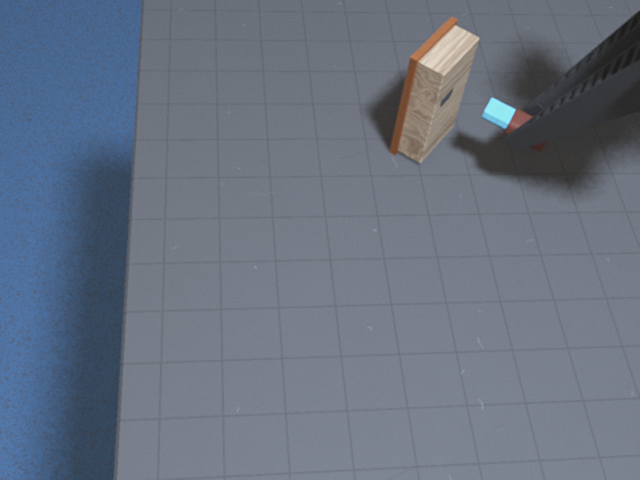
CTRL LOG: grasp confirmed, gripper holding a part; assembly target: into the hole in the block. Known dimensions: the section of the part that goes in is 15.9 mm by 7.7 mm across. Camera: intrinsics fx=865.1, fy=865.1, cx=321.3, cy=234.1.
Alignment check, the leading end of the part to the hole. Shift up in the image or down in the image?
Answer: Down

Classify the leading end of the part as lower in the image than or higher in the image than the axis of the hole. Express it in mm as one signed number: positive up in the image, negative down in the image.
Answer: 6

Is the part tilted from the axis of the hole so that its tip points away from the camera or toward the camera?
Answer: Toward

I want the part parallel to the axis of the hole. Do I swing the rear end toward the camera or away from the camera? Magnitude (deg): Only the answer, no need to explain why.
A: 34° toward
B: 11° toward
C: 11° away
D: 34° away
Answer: B

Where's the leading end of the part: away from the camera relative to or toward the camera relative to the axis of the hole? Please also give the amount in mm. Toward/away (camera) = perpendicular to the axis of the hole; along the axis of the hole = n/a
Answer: Can't tell exactly from this view: somewhere between 4 mm away and 15 mm away. I'd look again from closer, or from another side.

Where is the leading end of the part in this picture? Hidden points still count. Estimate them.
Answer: [485, 108]

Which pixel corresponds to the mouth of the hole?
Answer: [446, 98]

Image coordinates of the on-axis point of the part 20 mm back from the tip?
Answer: [513, 122]

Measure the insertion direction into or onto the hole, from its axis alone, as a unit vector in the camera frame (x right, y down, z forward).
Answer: [-0.81, -0.50, 0.29]

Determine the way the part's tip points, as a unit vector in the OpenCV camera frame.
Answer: [-0.87, -0.47, 0.10]

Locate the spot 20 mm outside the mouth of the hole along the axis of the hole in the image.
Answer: [472, 112]

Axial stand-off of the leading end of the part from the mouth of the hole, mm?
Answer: 25 mm
